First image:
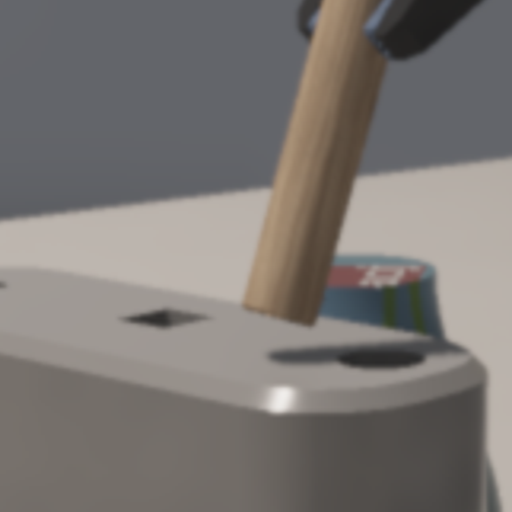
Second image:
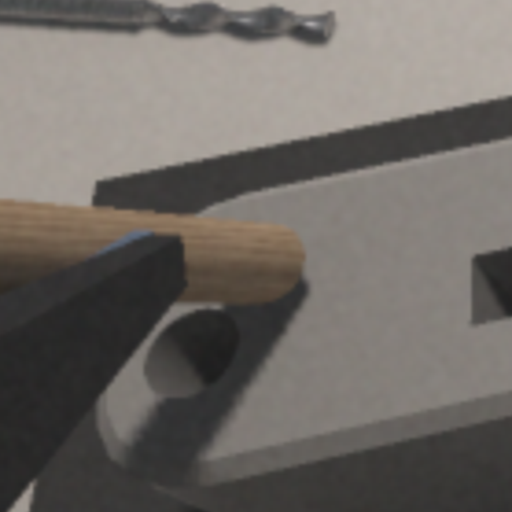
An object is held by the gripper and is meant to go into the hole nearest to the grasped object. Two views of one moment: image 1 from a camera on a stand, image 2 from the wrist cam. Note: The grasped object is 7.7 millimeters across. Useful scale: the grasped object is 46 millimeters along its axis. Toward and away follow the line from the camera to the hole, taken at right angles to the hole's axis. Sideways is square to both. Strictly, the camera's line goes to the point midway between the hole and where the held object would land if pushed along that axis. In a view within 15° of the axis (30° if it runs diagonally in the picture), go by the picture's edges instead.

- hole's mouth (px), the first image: (380, 359)
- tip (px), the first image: (277, 318)
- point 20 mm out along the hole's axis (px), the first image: (382, 154)
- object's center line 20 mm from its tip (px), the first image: (331, 119)
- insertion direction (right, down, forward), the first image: [0.02, 0.93, 0.36]
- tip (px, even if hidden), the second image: (268, 263)
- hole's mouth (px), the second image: (191, 352)
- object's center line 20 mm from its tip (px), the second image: (144, 258)
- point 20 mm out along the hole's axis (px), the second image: (75, 279)
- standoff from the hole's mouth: 4 mm
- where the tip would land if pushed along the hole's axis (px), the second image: (286, 277)
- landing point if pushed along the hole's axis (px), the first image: (278, 357)
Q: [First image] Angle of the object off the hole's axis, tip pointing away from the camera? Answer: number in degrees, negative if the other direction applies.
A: -12
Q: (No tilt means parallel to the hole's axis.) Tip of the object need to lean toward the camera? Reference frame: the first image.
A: No
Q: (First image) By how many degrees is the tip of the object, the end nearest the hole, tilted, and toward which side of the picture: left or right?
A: 16° to the left
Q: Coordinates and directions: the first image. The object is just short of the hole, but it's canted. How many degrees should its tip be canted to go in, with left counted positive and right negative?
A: -16°
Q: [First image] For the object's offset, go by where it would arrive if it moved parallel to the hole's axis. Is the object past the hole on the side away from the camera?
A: Yes
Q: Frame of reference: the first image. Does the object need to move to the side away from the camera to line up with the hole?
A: No
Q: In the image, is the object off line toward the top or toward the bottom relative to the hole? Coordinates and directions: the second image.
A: Toward the top
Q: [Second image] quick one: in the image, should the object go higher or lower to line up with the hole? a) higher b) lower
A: b
